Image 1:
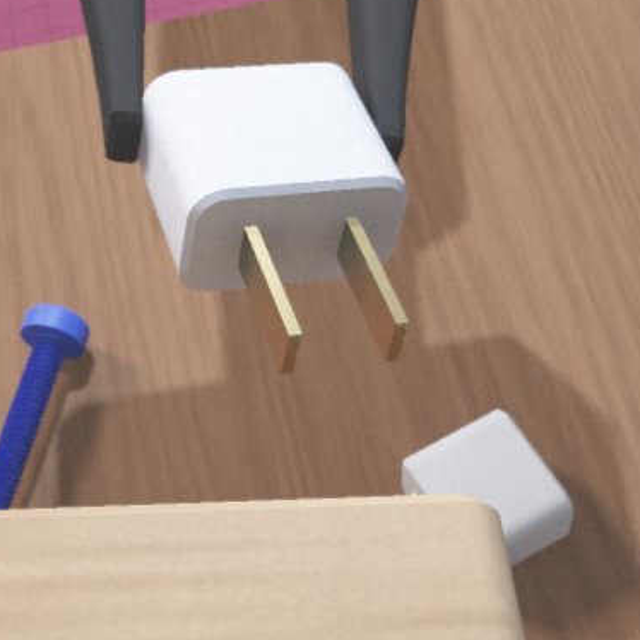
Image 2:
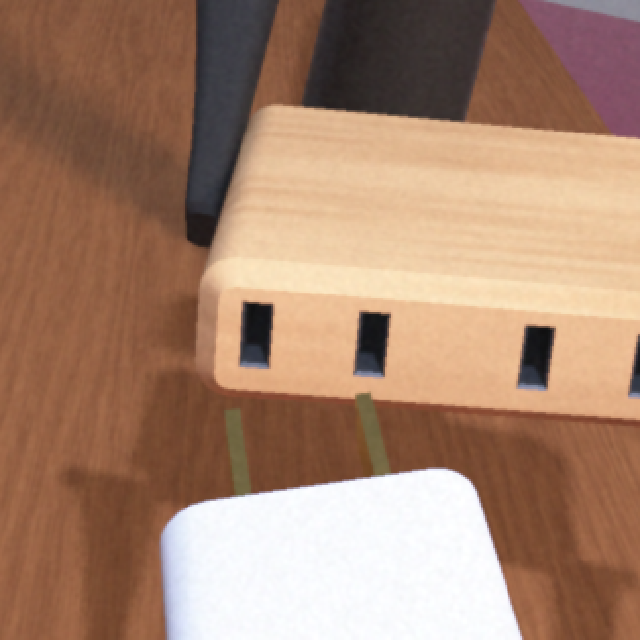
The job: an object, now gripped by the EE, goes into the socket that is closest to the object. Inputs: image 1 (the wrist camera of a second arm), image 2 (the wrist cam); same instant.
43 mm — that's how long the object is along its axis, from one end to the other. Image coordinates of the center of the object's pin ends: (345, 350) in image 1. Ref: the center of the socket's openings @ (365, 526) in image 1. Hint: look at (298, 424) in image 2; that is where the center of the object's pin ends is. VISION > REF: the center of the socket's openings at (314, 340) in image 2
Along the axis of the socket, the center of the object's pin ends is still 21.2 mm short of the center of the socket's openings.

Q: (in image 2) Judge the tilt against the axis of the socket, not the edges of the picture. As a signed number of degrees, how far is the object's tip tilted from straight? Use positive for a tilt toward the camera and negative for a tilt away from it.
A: +4°
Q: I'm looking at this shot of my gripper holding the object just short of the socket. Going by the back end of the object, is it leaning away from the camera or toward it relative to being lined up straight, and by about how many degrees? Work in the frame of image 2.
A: Away from the camera, 4°
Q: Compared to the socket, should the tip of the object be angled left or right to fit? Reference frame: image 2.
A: Right.
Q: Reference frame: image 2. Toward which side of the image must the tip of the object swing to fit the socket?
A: Right
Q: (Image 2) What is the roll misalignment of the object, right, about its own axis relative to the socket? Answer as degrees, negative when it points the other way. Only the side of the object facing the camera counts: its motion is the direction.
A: -6
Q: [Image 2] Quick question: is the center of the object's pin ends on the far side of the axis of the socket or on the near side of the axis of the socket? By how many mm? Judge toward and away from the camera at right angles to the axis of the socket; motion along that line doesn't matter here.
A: 2 mm to the near side
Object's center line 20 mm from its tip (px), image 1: (293, 231)
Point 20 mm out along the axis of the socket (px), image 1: (344, 371)
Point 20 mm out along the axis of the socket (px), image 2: (298, 438)
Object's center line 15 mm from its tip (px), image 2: (317, 525)
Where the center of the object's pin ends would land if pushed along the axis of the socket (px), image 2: (315, 321)
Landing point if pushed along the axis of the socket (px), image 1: (368, 514)
